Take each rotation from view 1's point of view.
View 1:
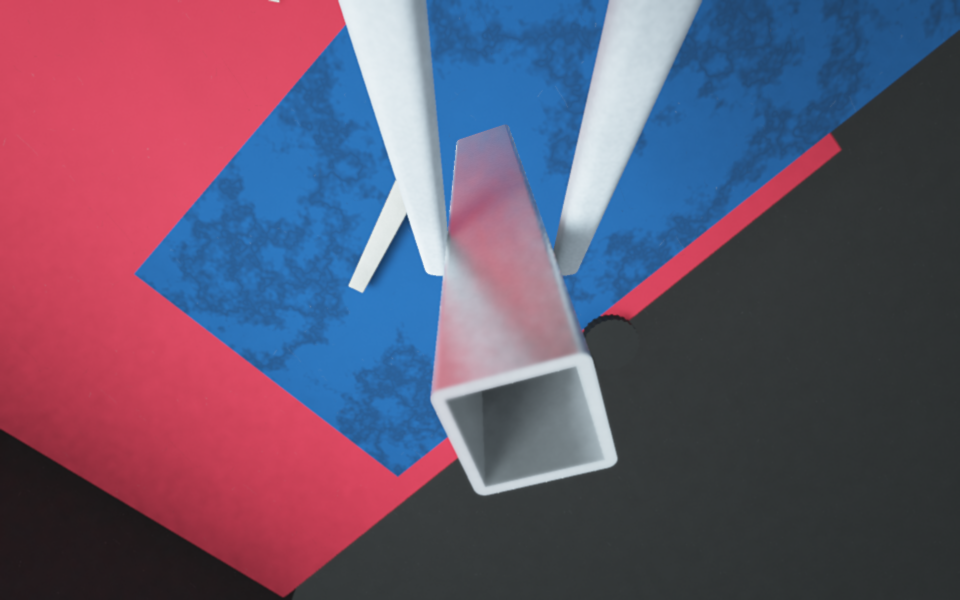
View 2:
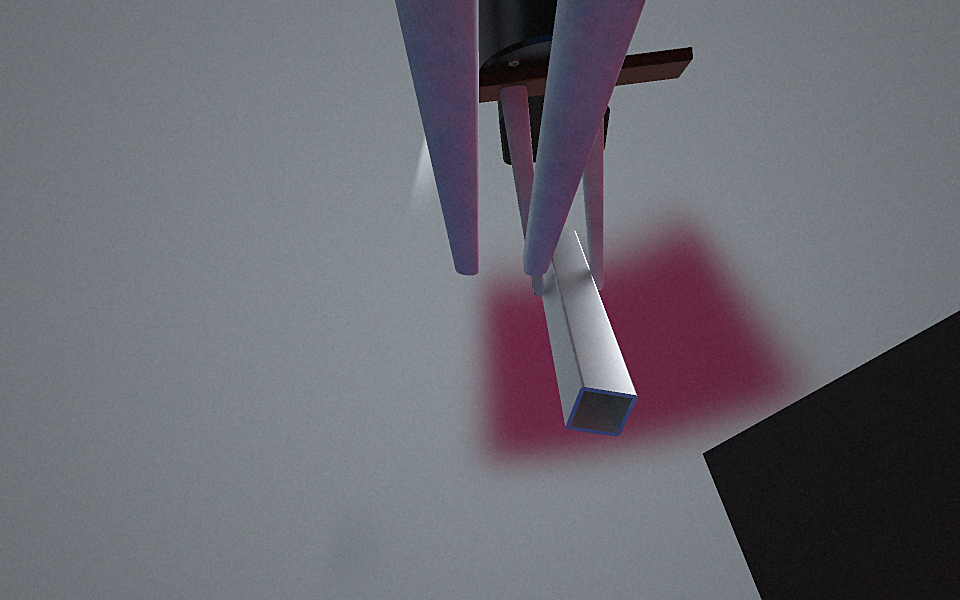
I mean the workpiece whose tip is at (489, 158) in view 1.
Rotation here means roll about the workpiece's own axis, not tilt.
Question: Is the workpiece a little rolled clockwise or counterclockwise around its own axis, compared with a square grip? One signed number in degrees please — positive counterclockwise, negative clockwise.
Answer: 18
